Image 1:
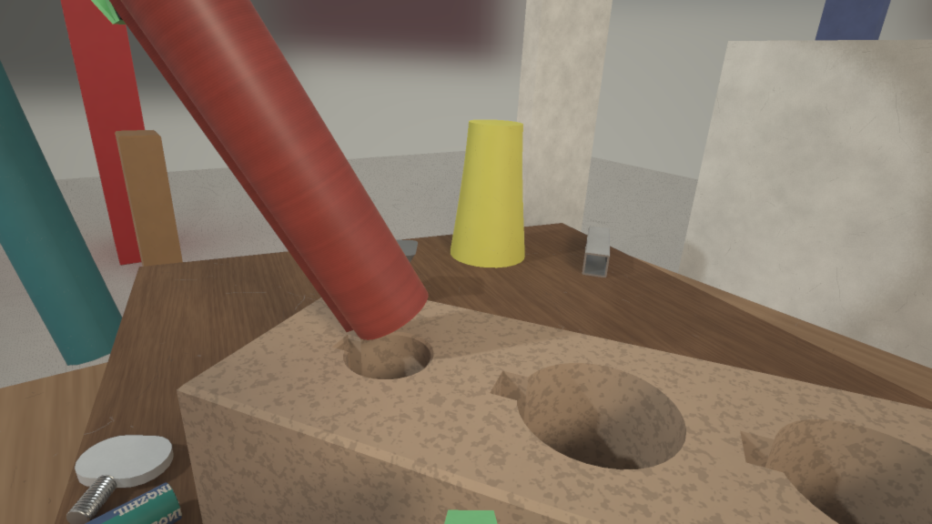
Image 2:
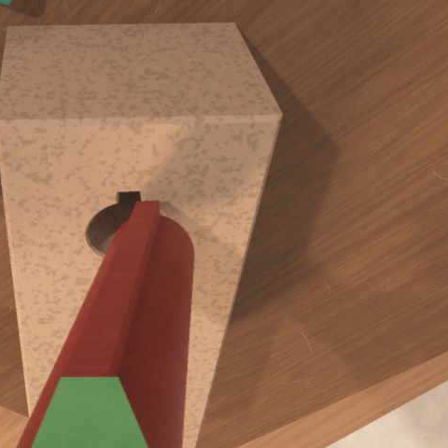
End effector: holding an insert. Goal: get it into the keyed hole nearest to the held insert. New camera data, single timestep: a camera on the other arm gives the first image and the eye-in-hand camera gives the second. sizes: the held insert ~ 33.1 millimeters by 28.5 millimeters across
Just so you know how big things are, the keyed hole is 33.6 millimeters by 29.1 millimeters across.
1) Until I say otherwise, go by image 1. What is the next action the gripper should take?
Tilt the insert's back end 29° right, pivoting on its tip. Turn it 8° clockwise, as seen from its back end. Shift the insert 1.3 mm left and 7.0 mm closer to the camera. Then slide it straight in.
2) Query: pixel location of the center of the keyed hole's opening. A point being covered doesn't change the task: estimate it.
[389, 353]
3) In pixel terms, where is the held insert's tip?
[392, 312]
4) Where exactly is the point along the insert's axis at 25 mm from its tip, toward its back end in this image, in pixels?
[354, 254]
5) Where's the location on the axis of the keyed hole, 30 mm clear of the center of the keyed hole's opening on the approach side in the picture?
[388, 273]
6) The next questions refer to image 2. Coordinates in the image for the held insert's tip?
[152, 253]
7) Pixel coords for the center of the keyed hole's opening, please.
[128, 233]
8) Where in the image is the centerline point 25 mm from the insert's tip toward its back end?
[144, 284]
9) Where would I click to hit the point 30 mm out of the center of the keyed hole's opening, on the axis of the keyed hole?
[137, 300]
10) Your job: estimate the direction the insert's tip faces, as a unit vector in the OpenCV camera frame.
[0.20, -0.22, 0.95]
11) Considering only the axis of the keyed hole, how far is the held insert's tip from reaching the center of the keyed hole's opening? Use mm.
12.3 mm
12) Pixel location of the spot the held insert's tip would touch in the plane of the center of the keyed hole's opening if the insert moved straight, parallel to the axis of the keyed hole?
[147, 228]
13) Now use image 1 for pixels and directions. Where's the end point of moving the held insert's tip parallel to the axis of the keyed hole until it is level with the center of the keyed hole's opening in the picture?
[392, 342]
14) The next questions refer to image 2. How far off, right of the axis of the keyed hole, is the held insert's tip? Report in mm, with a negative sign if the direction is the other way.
7.1
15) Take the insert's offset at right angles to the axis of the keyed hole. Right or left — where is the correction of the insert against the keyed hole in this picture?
Left
